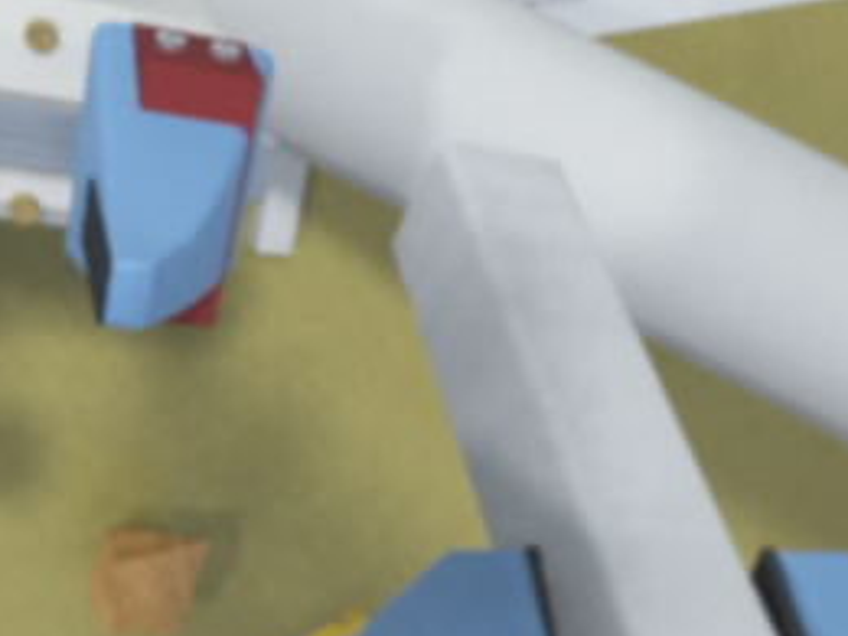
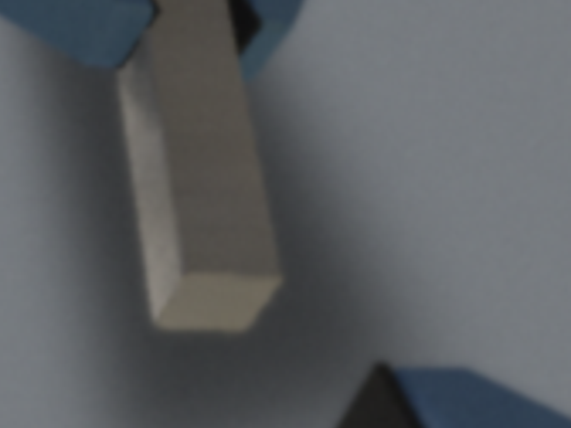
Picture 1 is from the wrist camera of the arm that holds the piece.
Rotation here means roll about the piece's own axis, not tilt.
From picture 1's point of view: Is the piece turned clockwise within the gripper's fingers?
Yes
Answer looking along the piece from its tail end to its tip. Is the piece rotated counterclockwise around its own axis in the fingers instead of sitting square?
No
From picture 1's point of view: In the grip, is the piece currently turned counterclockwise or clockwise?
Clockwise
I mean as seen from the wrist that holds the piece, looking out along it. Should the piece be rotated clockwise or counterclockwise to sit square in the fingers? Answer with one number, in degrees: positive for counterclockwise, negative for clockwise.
18
